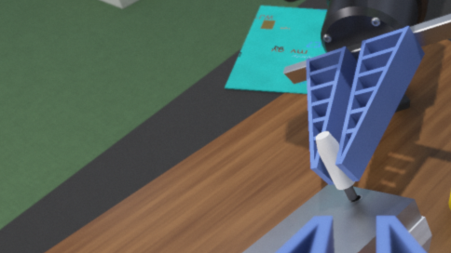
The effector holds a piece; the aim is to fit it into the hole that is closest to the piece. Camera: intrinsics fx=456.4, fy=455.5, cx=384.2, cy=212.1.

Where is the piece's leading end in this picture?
(353, 198)

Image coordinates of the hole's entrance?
(355, 198)

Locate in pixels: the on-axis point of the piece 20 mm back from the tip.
(339, 169)

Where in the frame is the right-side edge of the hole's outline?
(360, 196)

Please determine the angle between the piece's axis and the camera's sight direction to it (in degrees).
59

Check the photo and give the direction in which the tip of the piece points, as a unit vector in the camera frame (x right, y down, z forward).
[0.34, 0.75, 0.57]

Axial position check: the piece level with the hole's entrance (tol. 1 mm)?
Yes

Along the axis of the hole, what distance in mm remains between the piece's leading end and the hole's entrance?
0.3 mm

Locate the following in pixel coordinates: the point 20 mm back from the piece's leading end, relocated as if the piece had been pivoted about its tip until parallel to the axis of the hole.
(339, 168)

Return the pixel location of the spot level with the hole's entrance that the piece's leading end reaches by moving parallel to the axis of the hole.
(353, 198)

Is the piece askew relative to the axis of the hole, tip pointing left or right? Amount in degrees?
1° right

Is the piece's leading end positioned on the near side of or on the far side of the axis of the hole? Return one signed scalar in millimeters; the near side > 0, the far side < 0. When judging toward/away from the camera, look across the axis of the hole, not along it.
-0.9

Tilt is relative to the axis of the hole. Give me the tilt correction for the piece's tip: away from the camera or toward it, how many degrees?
Toward the camera, 4°

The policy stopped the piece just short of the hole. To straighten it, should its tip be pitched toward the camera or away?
Its tip should be pitched toward the camera.
